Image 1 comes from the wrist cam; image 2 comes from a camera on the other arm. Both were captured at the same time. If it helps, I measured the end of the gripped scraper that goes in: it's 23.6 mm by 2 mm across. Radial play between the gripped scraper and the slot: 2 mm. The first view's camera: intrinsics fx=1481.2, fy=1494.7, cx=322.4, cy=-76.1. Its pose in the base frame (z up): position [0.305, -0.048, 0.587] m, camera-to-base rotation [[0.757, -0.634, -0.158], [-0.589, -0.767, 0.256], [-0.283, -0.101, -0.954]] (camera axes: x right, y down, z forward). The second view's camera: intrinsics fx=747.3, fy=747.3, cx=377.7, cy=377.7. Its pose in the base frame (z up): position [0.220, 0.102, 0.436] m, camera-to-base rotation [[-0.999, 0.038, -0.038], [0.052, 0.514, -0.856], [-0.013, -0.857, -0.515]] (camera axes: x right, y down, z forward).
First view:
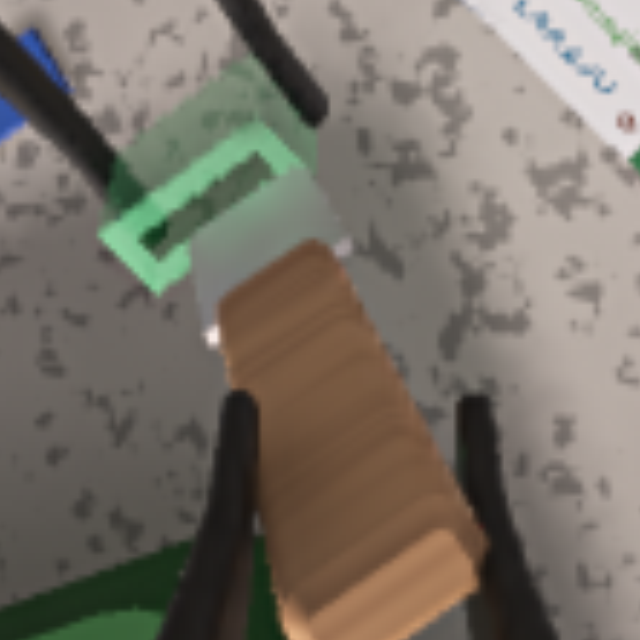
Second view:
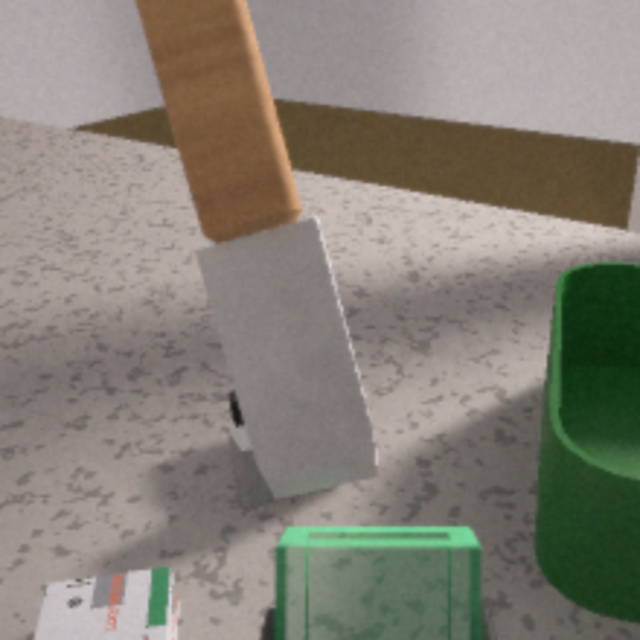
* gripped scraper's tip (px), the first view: (246, 200)
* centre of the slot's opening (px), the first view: (206, 207)
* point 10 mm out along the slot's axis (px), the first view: (202, 235)
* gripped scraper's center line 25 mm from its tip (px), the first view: (261, 241)
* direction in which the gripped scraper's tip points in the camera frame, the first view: [-0.14, -0.07, 0.99]
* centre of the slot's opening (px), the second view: (378, 536)
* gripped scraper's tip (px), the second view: (326, 487)
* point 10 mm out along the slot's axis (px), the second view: (378, 484)
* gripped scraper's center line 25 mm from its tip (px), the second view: (291, 363)
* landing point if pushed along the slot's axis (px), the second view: (326, 536)
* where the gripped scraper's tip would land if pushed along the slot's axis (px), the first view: (248, 173)

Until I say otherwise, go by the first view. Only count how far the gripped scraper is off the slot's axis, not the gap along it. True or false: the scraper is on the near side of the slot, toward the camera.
True

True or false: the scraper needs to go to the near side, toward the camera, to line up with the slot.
False

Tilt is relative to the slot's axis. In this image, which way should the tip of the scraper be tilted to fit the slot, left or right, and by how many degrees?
Right, 6.0 degrees

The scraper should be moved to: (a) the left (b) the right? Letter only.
a

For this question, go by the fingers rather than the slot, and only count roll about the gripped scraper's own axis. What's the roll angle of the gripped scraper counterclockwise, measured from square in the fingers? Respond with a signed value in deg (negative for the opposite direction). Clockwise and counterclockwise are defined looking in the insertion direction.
32.4

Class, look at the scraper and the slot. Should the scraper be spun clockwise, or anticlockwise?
anticlockwise

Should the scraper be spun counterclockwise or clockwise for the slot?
Counterclockwise

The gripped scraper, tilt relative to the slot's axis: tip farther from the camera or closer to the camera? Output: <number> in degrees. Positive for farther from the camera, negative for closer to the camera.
14.7

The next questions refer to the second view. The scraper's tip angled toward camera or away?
away
